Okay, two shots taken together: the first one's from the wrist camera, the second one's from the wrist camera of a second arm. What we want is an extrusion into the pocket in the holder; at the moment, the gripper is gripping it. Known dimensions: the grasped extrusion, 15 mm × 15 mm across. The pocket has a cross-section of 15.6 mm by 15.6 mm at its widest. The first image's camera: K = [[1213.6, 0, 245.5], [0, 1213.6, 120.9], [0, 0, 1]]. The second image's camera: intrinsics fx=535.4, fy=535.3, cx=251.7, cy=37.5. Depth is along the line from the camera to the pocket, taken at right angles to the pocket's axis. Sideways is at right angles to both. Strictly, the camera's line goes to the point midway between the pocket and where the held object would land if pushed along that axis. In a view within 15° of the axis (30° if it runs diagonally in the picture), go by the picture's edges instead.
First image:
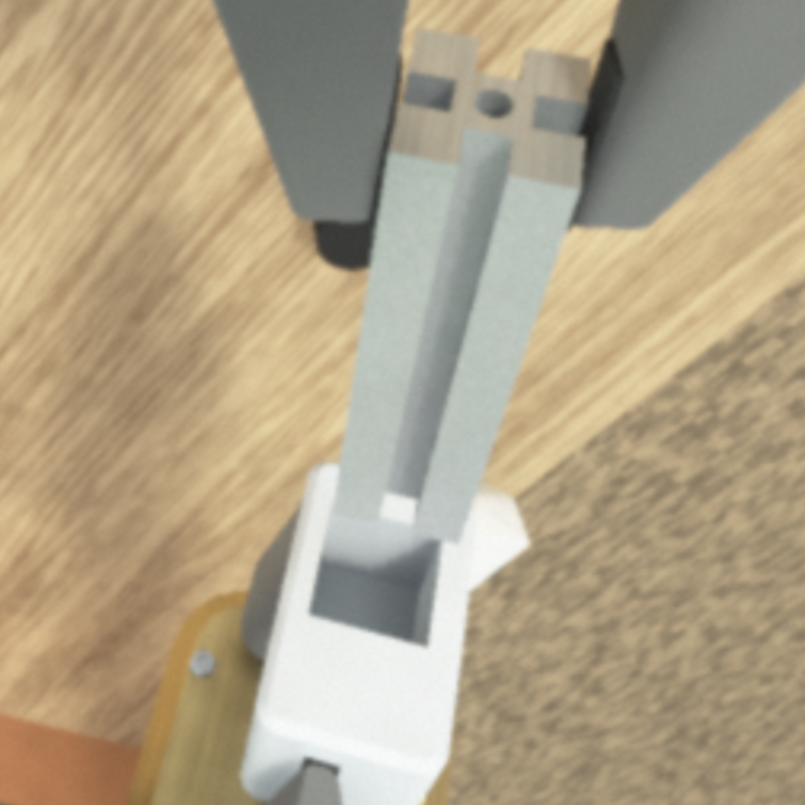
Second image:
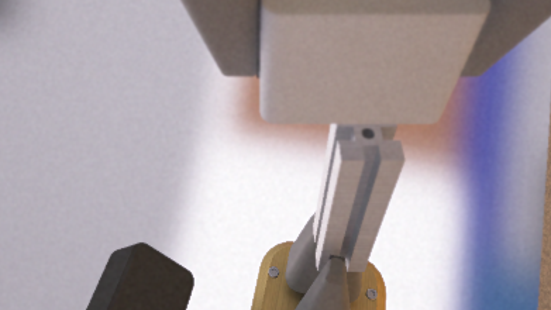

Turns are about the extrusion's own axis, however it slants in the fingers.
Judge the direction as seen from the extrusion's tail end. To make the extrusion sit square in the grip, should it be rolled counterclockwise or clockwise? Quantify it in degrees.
13° counterclockwise
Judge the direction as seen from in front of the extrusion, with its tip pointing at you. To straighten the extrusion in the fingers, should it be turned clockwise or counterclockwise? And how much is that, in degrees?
13° clockwise
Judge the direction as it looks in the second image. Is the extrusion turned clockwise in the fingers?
No
